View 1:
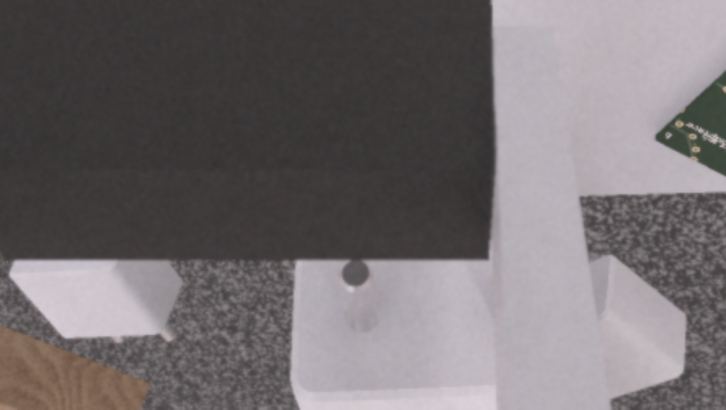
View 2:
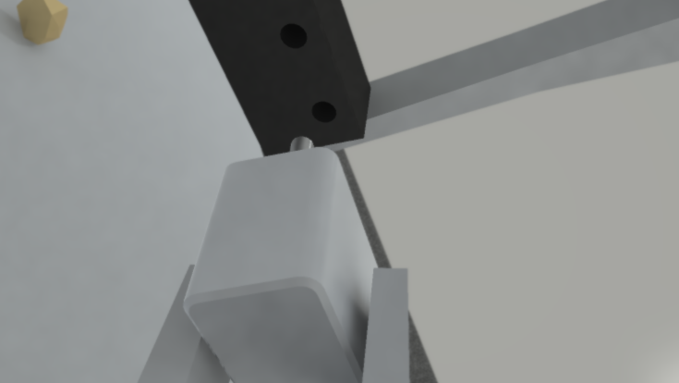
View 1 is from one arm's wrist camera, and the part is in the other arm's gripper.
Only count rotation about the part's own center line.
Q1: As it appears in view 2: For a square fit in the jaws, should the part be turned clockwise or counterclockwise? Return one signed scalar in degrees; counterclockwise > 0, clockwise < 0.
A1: -12
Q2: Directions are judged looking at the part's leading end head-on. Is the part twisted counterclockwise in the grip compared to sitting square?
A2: No
